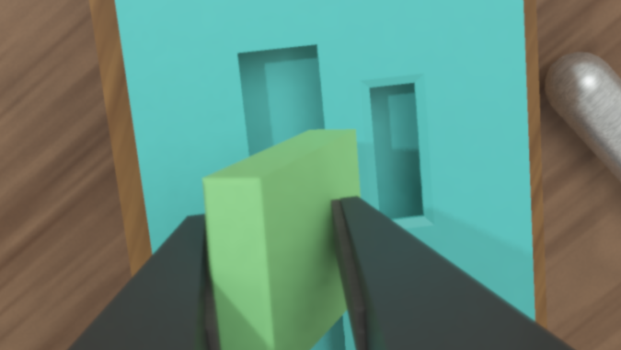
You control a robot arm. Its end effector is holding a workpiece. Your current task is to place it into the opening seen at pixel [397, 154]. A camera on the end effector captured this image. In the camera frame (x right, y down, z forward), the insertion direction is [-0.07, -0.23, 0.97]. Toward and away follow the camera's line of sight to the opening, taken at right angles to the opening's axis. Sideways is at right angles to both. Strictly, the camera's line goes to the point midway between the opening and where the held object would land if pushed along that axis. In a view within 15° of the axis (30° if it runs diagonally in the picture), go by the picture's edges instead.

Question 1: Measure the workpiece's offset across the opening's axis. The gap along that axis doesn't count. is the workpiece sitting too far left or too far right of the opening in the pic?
too far left
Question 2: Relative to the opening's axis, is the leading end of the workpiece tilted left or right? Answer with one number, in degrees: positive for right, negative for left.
21
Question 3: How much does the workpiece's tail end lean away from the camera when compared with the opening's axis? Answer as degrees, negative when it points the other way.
-16
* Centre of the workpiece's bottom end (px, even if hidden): [339, 207]
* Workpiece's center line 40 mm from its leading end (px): [248, 275]
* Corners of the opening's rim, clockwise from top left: [369, 88], [415, 83], [424, 217], [380, 223]
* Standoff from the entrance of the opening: 27 mm
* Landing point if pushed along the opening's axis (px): [325, 164]
